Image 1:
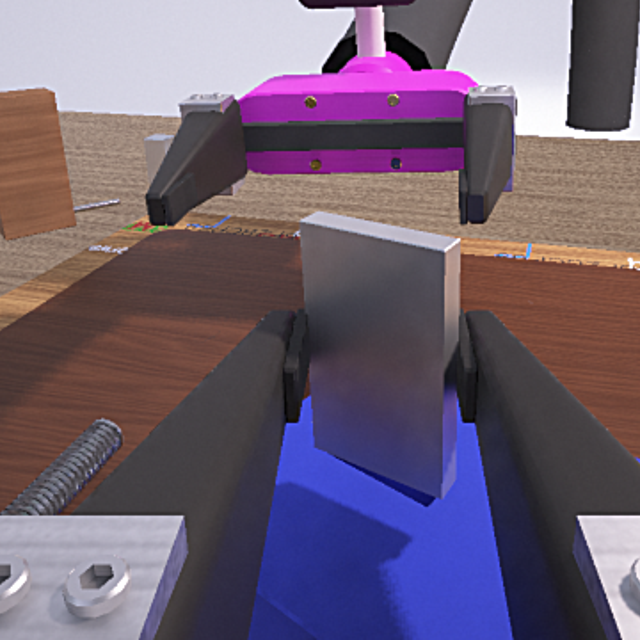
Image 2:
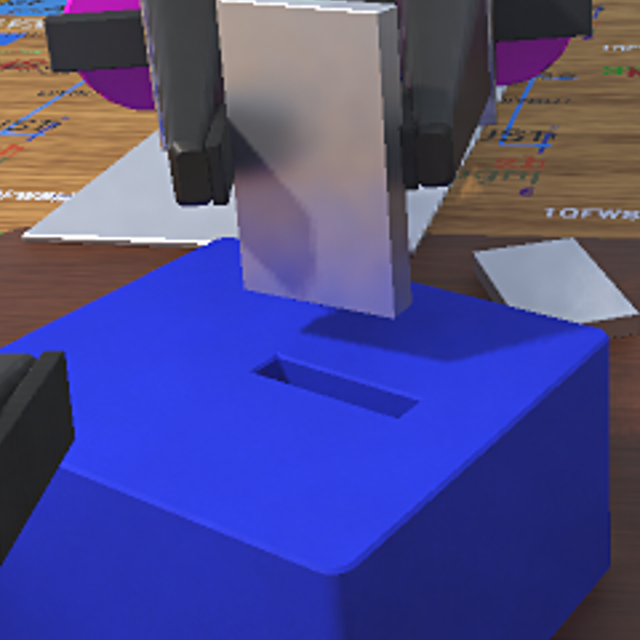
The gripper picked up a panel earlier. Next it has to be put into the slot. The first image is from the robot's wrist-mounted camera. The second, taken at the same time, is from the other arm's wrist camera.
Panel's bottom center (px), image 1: (382, 464)
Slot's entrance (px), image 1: (379, 467)
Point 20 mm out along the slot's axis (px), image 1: (378, 387)
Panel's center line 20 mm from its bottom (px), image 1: (380, 376)
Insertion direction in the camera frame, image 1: [0.01, 0.94, 0.33]
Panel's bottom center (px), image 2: (326, 297)
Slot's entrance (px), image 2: (334, 384)
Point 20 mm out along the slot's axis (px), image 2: (324, 270)
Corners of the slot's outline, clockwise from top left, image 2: (253, 371), (278, 355), (420, 398), (397, 416)
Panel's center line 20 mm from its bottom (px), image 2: (318, 183)
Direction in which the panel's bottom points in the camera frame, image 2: [0.03, 0.94, 0.34]
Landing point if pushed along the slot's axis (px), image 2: (331, 351)
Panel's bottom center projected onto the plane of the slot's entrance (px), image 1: (382, 505)

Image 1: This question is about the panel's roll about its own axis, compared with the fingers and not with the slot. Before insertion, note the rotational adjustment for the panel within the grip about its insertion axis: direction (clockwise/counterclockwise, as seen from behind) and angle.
Counterclockwise, 31°

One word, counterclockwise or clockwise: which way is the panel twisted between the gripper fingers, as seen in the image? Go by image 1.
clockwise

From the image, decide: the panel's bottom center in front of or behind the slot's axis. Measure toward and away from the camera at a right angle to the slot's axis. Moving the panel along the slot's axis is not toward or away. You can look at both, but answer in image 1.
In front

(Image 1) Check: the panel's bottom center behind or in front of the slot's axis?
In front

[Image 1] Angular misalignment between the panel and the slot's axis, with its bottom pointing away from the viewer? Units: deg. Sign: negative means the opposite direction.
1

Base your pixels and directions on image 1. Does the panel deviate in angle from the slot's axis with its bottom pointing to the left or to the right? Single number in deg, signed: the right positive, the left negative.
1

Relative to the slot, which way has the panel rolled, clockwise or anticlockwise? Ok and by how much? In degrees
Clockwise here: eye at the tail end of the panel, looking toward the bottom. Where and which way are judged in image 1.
7° anticlockwise

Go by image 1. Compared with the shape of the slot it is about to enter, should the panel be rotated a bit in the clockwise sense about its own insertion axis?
Yes
